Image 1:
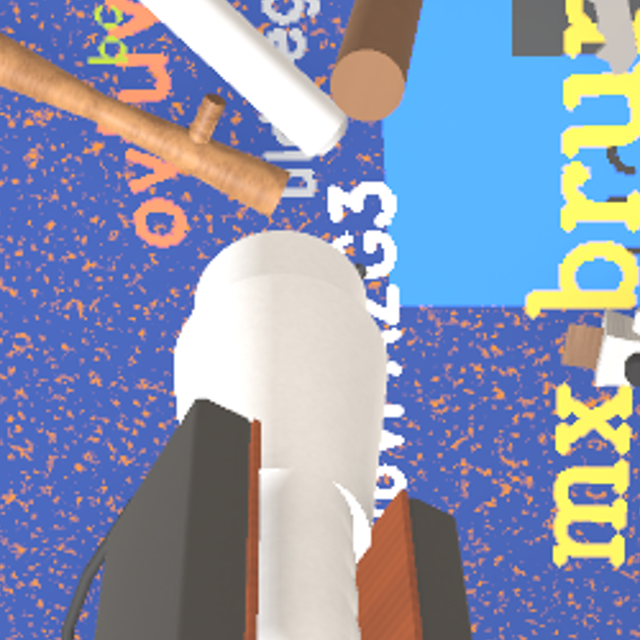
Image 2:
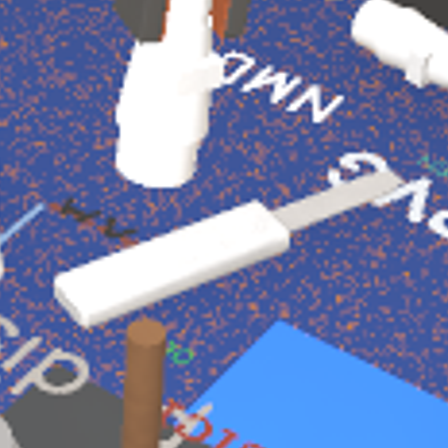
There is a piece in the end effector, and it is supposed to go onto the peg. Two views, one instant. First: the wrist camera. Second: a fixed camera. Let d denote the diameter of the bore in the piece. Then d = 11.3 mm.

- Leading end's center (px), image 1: (281, 307)
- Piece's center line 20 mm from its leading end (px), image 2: (165, 97)
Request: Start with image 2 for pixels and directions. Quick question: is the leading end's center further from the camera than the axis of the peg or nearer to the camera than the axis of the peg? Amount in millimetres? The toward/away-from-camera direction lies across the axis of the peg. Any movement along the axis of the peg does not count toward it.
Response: 5 mm nearer
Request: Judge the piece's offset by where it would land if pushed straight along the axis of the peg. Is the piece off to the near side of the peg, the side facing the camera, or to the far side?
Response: near
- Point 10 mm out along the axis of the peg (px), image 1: (360, 113)
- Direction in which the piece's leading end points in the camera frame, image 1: [0.00, -0.59, 0.81]
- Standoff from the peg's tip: 59 mm
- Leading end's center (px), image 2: (154, 166)
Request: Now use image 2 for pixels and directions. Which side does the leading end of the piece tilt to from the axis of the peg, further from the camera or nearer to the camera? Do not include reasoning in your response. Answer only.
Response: Nearer
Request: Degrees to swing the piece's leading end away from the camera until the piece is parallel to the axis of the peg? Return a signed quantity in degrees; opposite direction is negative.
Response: +6
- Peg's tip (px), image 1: (367, 86)
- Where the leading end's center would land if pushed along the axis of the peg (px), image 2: (146, 345)
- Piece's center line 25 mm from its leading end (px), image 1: (280, 430)
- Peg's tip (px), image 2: (146, 332)
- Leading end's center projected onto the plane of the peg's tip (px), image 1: (339, 106)
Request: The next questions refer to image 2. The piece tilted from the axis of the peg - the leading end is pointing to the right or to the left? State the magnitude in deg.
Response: 5° left
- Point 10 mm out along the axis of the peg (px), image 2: (147, 303)
